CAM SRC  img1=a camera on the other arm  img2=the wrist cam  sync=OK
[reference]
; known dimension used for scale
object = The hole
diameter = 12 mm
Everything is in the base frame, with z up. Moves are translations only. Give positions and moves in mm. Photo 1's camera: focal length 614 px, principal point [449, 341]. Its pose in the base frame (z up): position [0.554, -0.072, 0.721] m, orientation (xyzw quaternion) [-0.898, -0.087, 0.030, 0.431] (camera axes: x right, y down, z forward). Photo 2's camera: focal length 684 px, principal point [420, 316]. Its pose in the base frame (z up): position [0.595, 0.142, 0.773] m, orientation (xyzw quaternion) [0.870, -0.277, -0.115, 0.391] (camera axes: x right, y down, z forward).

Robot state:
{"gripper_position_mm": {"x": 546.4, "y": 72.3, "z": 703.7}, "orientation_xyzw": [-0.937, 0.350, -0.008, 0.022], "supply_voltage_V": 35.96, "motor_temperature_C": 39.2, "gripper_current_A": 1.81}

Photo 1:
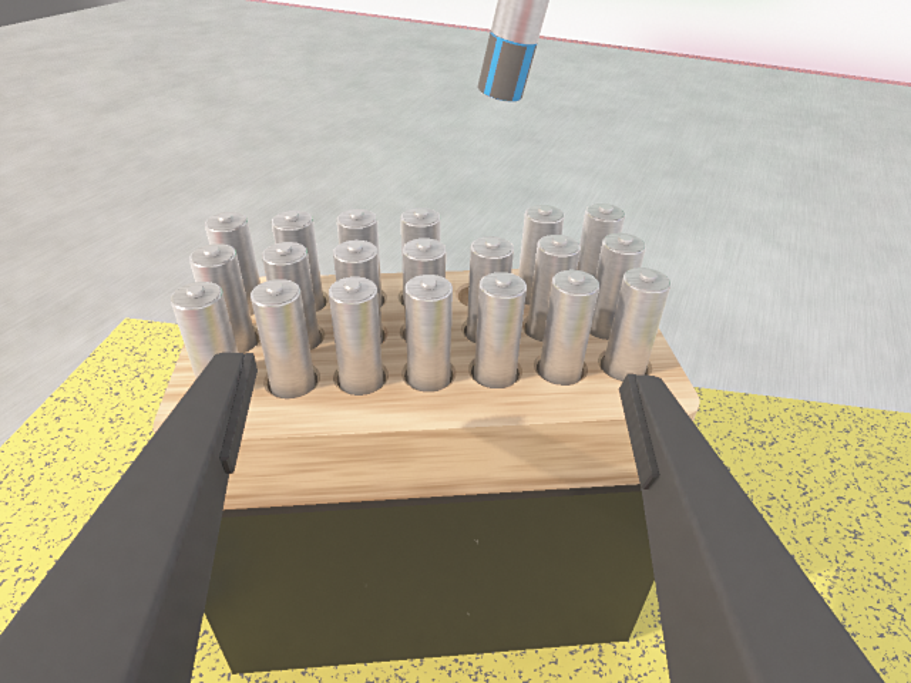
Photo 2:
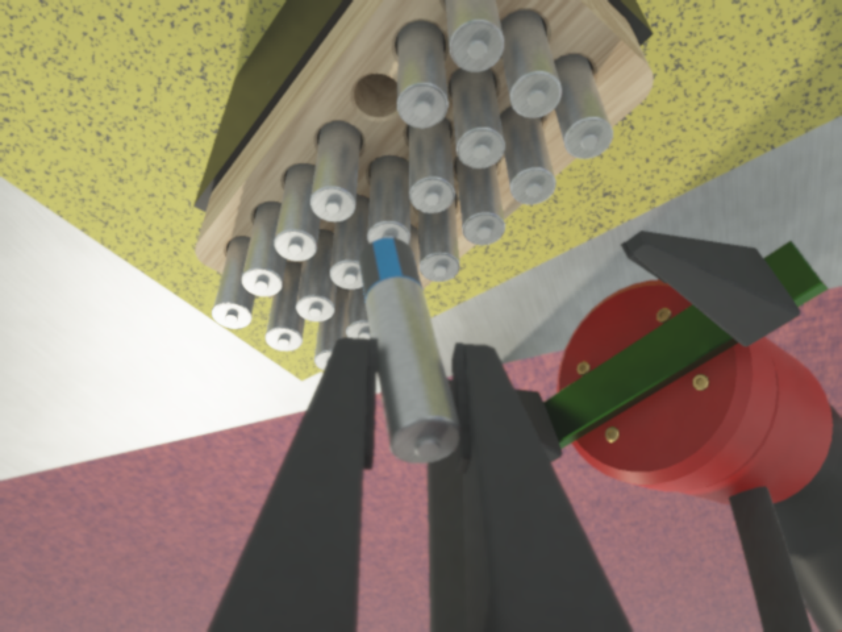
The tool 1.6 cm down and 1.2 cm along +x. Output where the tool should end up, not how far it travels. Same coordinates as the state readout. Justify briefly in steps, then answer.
Now at {"x": 546.4, "y": 72.3, "z": 703.7}
Move by {"x": 12.0, "y": 0.0, "z": -16.0}
x: 546.4 + 12.0 = 558.4
y: 72.3 + 0.0 = 72.3
z: 703.7 - 16.0 = 687.7
=> {"x": 558.4, "y": 72.3, "z": 687.7}
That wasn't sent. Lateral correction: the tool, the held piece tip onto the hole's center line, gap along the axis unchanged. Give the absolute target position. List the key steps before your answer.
Now at {"x": 546.4, "y": 72.3, "z": 703.7}
Move by {"x": -2.3, "y": 2.0, "z": 0.0}
x: 546.4 - 2.3 = 544.1
y: 72.3 + 2.0 = 74.3
z: 703.7 + 0.0 = 703.7
=> {"x": 544.1, "y": 74.3, "z": 703.7}
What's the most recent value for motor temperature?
39.2 C
